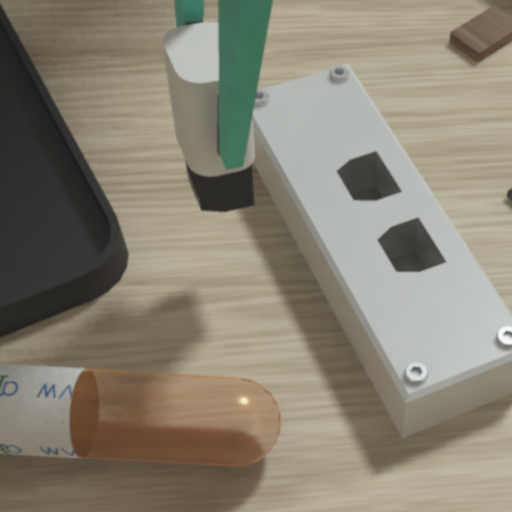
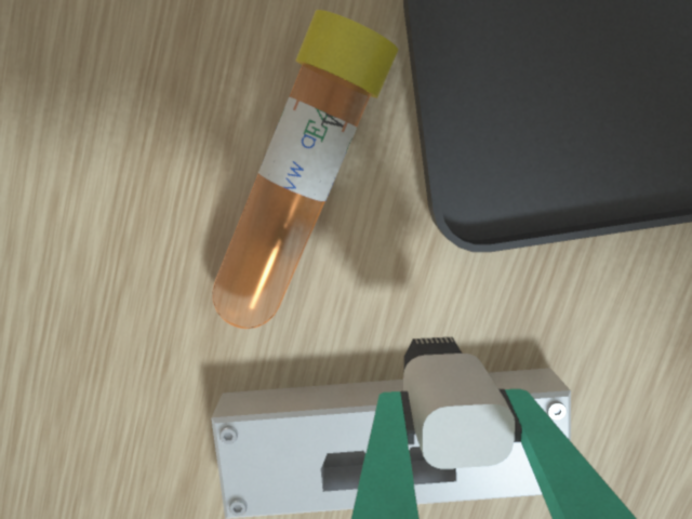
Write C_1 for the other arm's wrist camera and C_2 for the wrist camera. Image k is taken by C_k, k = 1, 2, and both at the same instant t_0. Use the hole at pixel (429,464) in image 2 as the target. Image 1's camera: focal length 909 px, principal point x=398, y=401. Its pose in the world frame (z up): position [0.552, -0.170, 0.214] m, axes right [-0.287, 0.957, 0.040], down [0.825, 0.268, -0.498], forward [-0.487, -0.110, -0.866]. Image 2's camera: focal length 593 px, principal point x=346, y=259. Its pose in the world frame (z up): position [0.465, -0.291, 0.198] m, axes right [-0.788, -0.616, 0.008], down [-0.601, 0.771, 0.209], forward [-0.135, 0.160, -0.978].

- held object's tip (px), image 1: x=219, y=190
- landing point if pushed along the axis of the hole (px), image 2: x=426, y=343
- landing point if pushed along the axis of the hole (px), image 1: x=225, y=222
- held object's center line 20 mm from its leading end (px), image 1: x=213, y=128
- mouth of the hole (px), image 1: x=367, y=178

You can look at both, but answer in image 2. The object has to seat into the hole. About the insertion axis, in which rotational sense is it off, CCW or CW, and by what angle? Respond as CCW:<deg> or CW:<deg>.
CW:3

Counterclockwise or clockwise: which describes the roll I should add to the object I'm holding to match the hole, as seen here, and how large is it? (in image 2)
Counterclockwise, 3°.
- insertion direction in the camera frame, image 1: [-0.04, 0.50, 0.87]

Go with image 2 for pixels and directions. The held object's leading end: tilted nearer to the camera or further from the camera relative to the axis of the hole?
nearer

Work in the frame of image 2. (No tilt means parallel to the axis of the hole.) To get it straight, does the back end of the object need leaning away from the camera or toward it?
Toward the camera
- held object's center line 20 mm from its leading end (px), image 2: x=447, y=391

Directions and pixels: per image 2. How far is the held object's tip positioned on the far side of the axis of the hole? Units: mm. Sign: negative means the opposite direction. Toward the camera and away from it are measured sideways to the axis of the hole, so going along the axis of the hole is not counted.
-41.1

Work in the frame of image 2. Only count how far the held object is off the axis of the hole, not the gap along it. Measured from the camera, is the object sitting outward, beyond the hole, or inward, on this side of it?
Inward
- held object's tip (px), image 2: x=432, y=358
